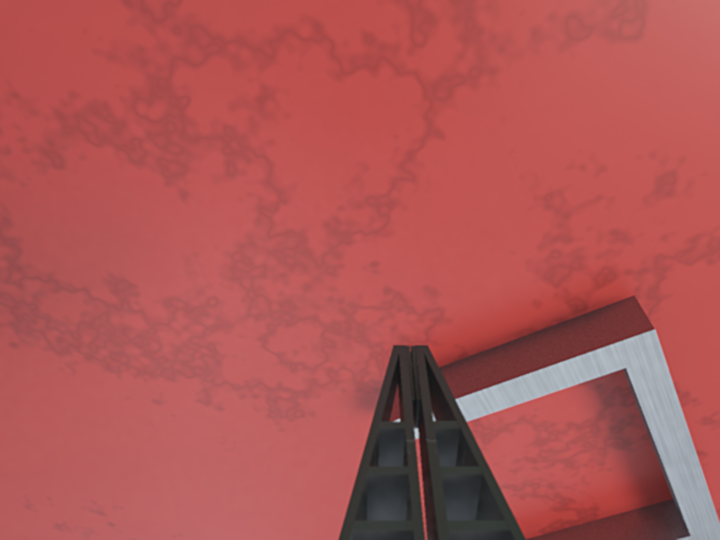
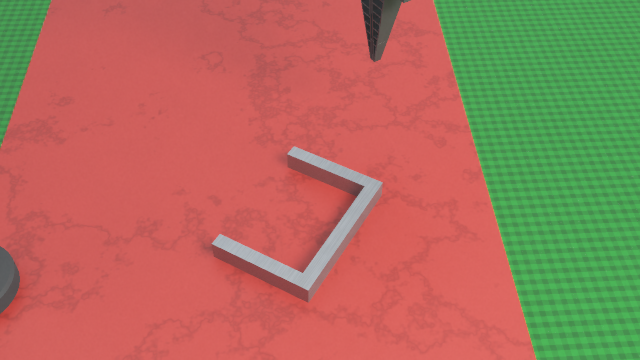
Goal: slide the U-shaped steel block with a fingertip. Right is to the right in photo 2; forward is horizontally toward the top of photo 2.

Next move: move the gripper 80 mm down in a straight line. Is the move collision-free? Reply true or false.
true
